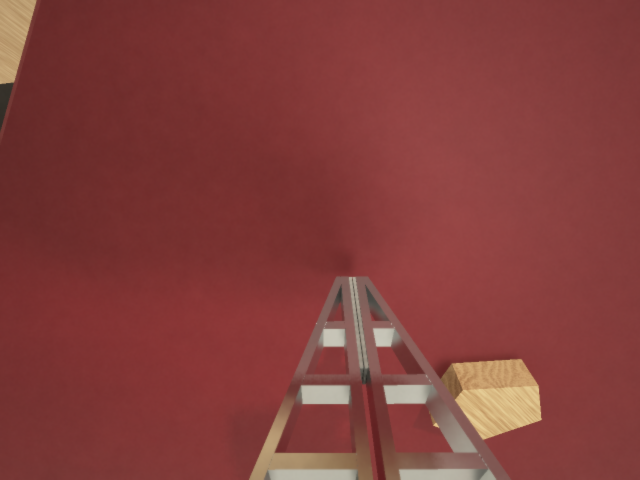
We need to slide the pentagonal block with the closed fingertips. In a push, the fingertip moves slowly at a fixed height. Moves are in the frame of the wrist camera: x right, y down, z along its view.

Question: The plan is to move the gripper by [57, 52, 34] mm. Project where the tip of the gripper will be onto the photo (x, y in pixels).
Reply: [469, 389]

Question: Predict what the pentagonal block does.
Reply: It slides along with almost no turn.
